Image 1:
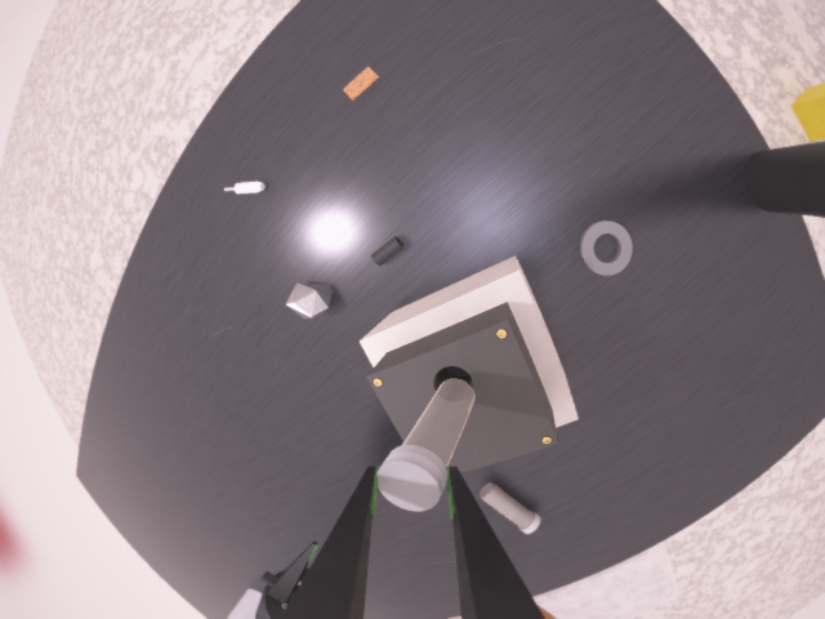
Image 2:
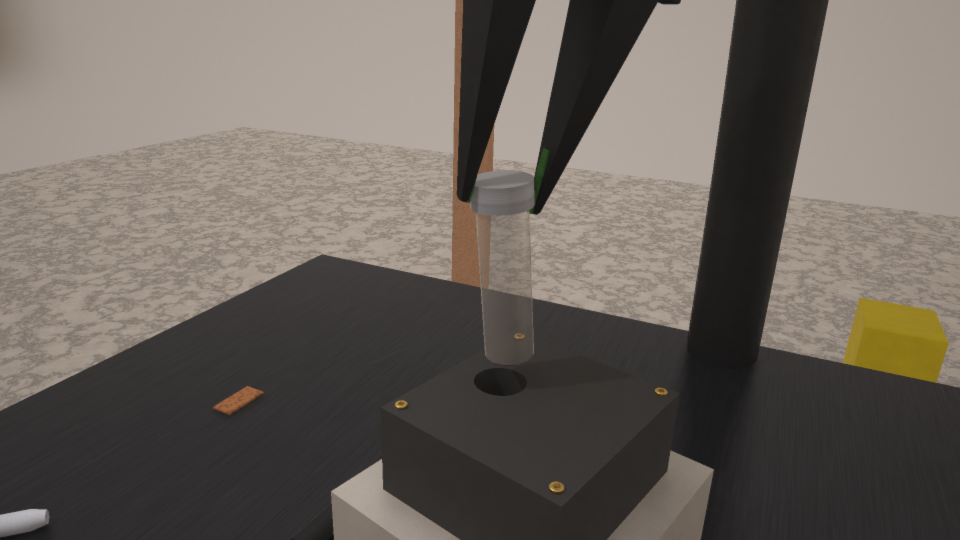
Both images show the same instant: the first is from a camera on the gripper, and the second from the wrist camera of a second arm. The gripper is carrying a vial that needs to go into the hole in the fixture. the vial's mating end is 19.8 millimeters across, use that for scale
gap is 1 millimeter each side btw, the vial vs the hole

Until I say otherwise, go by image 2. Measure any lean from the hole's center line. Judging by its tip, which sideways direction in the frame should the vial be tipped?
Left
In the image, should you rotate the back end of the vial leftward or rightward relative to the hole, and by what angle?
Rightward, 4.9°
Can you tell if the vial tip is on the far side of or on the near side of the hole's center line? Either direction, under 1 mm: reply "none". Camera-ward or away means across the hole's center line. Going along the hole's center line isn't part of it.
far side
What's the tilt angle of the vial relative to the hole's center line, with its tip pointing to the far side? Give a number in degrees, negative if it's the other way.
2.1
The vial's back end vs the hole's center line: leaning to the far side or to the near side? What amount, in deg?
near side, 2.1°
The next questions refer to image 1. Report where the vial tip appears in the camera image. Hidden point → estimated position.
[456, 394]
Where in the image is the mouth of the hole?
[453, 384]
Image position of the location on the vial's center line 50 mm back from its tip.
[427, 451]
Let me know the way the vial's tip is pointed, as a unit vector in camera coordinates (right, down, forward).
[0.34, -0.25, 0.91]
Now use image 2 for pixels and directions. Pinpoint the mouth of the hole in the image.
[500, 381]
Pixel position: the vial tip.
[509, 354]
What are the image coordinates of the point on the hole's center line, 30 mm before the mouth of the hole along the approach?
[503, 314]
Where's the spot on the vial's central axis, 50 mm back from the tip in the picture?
[503, 238]
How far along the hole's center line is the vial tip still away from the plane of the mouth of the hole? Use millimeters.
11.8 mm
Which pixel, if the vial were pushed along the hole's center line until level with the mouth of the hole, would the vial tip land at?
[508, 379]
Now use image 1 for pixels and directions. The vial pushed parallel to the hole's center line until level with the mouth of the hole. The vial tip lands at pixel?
[459, 384]
